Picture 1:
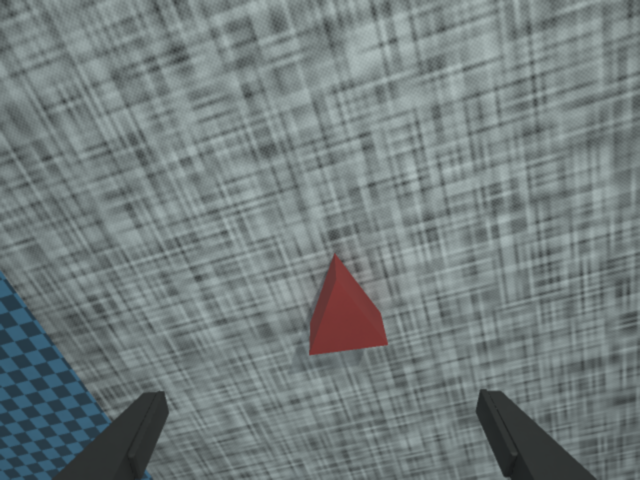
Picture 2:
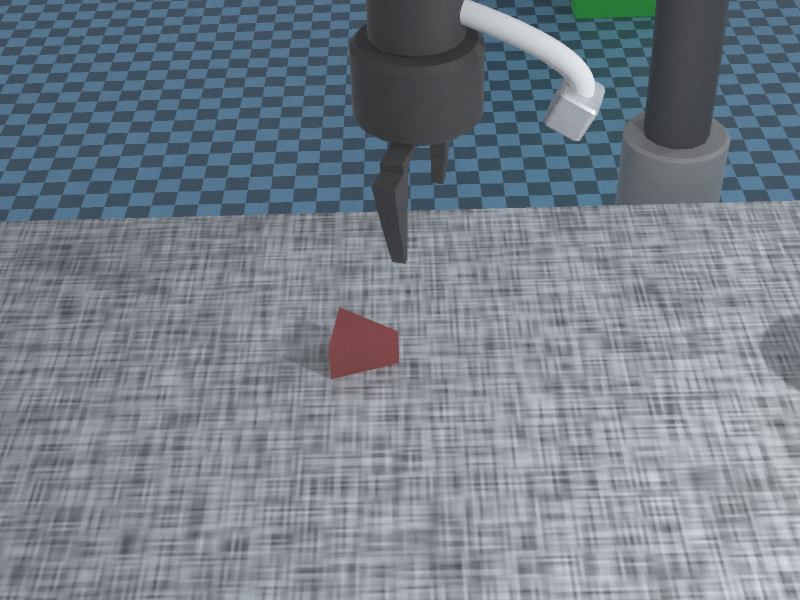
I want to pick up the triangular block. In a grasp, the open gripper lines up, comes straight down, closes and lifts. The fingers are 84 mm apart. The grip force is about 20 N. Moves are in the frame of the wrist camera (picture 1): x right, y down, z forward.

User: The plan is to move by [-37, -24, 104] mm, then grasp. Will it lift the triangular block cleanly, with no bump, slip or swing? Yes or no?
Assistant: No

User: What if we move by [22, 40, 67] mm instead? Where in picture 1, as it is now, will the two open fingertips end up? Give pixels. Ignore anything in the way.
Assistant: [275, 431] and [467, 430]

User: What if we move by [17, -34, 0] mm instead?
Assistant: [228, 276] and [537, 275]

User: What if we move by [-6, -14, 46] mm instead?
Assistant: [196, 316] and [415, 315]

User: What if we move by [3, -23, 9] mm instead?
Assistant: [188, 309] and [475, 307]

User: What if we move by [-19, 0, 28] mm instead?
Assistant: [143, 368] and [389, 366]

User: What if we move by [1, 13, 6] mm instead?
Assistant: [180, 436] and [473, 435]
